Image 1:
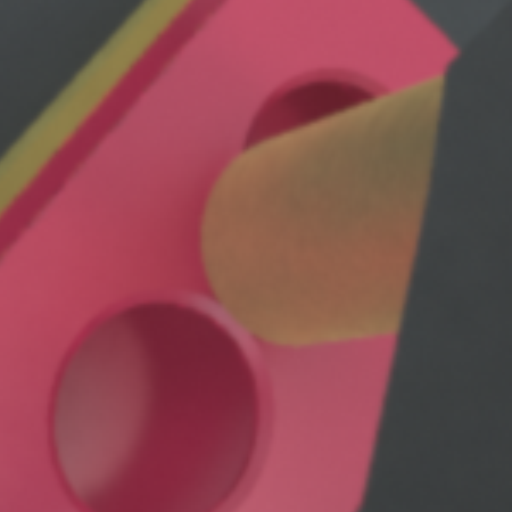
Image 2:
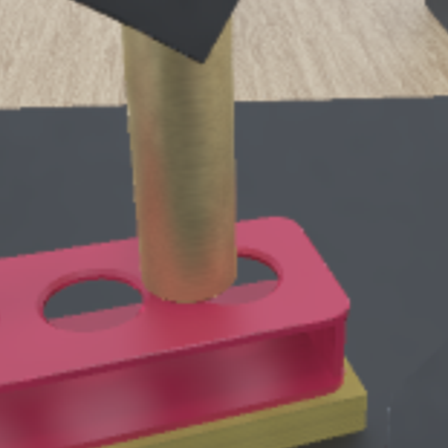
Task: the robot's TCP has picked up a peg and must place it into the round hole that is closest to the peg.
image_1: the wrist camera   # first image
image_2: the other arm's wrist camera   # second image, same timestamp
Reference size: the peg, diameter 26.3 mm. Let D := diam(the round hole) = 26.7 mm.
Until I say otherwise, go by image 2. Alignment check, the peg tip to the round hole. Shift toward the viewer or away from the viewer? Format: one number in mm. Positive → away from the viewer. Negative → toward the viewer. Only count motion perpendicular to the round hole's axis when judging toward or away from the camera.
2

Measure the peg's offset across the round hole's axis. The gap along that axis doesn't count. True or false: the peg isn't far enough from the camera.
True

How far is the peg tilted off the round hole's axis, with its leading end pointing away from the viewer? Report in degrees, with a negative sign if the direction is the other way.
0
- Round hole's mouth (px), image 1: (340, 175)
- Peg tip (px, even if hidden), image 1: (287, 241)
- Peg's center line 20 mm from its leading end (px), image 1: (361, 222)
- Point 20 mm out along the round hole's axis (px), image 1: (415, 152)
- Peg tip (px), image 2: (189, 280)
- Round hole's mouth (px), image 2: (231, 274)
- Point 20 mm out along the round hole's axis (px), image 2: (230, 213)
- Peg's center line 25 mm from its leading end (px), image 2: (185, 202)
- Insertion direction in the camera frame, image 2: [-0.05, 0.85, 0.53]
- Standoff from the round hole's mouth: 0 mm
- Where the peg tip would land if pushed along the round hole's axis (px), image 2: (189, 280)
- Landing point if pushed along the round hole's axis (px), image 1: (287, 241)

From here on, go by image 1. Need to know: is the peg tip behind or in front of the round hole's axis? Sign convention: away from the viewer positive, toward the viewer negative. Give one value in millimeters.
-10

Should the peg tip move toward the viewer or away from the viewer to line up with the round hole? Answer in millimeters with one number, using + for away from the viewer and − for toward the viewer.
10

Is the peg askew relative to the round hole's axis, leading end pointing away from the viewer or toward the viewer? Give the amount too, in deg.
0°
